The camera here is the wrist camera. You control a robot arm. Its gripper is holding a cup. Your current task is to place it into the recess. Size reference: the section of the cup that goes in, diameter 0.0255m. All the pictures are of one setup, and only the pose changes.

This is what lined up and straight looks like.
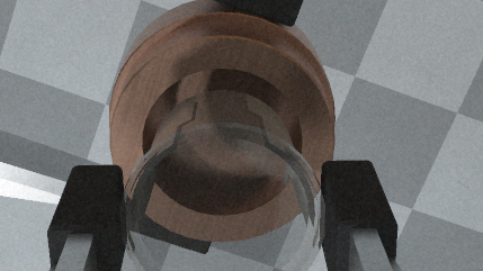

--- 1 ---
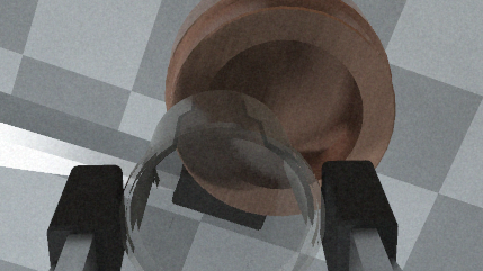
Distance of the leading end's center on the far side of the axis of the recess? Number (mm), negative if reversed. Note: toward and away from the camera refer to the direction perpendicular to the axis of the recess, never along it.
3.8
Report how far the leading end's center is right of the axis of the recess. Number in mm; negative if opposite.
-12.2
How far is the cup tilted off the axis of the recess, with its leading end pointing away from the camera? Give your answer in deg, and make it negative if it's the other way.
0.2
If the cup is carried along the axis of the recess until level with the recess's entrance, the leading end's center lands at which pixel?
(219, 141)
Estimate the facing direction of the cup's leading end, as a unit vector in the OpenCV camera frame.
[-0.02, -0.36, 0.93]

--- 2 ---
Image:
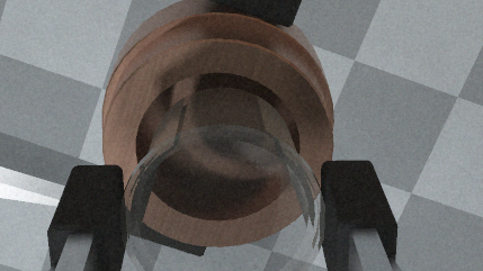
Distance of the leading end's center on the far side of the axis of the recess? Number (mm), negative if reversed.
0.0
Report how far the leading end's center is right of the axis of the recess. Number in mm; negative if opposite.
0.8
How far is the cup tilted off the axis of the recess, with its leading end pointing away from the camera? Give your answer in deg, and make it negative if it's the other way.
0.0
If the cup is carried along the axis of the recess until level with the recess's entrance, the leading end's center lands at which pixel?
(222, 149)
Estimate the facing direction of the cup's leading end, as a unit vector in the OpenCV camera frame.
[0.00, -0.39, 0.92]

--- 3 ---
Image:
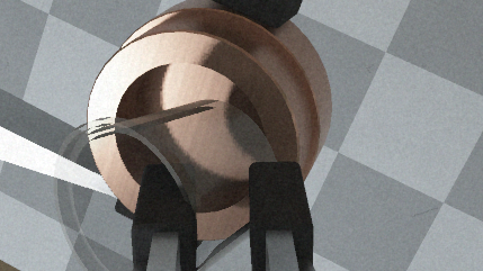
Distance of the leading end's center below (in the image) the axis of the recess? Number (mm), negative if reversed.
1.9
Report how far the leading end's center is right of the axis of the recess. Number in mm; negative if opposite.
8.4
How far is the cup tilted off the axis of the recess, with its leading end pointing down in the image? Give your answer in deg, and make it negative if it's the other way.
0.9
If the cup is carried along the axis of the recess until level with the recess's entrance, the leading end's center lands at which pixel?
(231, 155)
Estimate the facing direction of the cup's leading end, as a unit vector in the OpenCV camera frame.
[0.62, -0.25, 0.74]

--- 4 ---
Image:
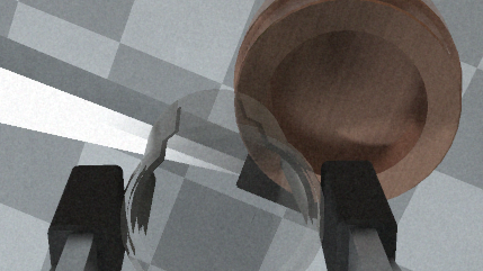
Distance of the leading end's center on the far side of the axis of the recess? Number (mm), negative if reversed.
9.4
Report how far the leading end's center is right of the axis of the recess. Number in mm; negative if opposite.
-21.9
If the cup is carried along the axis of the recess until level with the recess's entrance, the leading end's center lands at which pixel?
(224, 130)
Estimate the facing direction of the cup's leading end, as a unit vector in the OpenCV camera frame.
[-0.06, -0.37, 0.93]

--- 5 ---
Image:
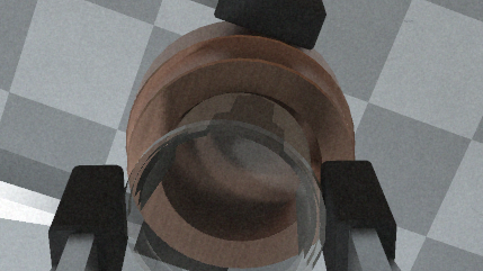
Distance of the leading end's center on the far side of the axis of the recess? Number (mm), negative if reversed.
-2.7
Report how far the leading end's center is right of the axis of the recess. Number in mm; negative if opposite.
-0.1
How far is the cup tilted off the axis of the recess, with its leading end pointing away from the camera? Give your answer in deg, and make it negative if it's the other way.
0.3
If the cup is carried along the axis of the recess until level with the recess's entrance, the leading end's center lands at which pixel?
(239, 155)
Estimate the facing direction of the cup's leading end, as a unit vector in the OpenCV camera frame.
[0.13, -0.32, 0.94]

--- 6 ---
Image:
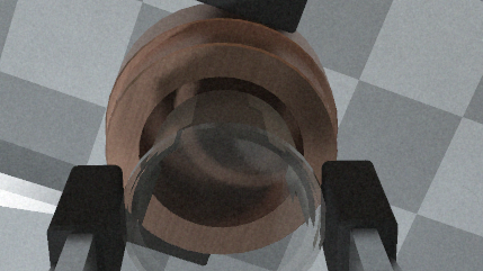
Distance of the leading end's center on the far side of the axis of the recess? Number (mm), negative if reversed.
0.0
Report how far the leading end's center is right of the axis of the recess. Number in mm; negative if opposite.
0.6
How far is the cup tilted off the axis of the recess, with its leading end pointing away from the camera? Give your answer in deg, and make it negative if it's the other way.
0.0
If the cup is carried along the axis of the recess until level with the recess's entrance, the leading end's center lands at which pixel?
(224, 154)
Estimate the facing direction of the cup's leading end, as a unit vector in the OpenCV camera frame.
[0.01, -0.36, 0.93]
